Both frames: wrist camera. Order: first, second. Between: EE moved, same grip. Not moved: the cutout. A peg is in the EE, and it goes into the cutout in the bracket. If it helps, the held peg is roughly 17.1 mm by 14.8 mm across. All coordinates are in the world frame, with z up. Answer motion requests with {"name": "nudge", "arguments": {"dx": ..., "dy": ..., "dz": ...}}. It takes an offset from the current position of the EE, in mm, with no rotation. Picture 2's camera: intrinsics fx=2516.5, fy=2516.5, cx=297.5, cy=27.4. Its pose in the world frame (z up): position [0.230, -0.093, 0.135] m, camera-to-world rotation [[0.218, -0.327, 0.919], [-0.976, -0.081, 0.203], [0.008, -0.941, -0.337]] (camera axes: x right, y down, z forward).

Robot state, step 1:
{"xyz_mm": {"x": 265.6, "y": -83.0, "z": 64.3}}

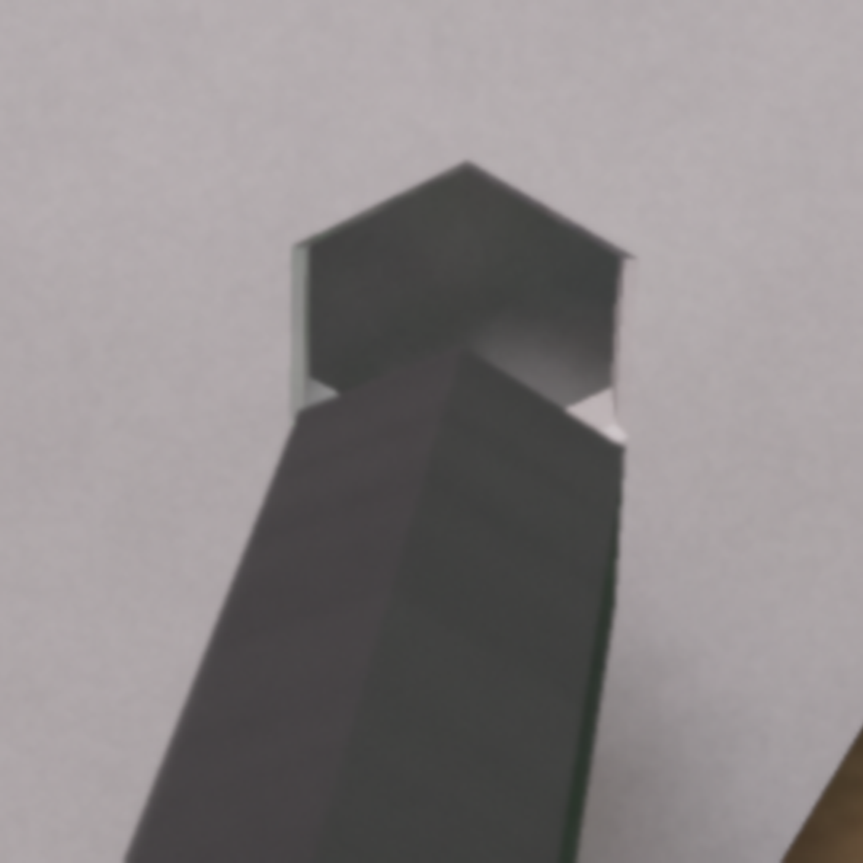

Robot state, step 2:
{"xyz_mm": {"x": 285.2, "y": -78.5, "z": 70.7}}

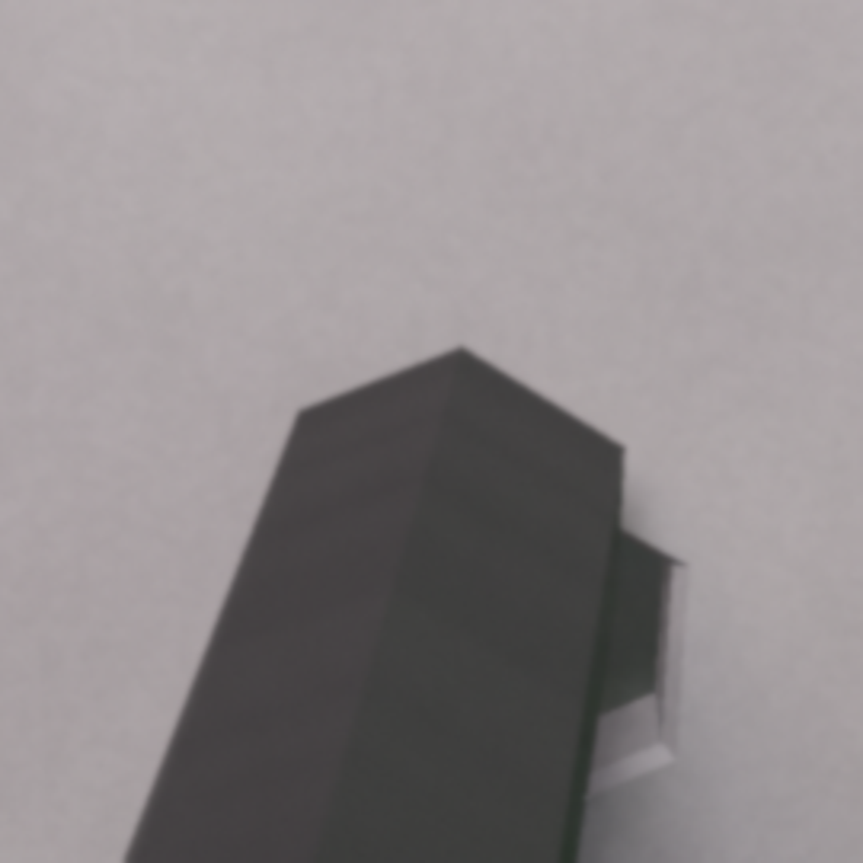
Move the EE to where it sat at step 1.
{"name": "nudge", "arguments": {"dx": -19.6, "dy": -4.5, "dz": -6.4}}
